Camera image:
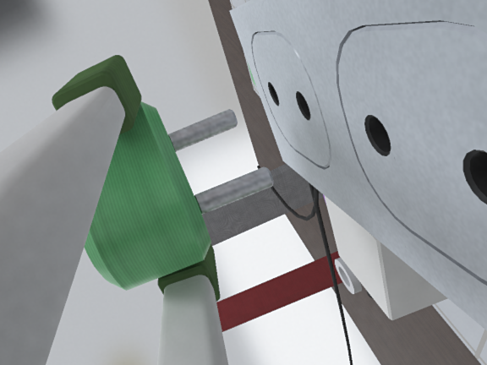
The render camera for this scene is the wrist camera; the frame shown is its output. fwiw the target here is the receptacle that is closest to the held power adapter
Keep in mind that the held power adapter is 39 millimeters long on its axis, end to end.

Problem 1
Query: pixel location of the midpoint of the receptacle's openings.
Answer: (286,99)
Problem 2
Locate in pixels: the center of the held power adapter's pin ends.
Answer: (251,144)
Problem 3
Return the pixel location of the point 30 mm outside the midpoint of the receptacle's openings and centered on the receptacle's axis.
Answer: (163,158)
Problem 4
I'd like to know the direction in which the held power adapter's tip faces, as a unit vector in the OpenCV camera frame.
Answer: [0.93, -0.37, -0.05]
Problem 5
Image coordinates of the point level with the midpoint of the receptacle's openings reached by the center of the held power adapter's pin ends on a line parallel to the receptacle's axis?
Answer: (300,121)
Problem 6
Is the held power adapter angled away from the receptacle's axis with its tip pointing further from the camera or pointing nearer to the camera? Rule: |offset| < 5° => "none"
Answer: none
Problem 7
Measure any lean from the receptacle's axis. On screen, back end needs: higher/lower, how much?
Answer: Lower, 3°
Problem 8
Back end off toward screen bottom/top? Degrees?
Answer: Toward screen top, 3°
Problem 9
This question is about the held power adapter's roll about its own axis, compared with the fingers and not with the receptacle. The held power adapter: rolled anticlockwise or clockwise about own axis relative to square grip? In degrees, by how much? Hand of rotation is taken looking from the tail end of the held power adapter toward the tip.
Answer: 28° clockwise
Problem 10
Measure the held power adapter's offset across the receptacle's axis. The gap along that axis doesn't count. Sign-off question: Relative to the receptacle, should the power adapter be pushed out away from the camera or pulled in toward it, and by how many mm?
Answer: Out away from the camera, 3 mm
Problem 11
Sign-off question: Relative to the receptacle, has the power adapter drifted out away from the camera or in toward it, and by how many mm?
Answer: In toward the camera, 3 mm
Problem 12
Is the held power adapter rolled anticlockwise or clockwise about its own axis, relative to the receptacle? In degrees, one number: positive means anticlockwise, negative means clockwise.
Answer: -32
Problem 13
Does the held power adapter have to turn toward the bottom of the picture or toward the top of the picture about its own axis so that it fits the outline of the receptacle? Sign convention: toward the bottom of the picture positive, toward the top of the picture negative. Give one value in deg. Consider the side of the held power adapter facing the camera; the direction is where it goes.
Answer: -32
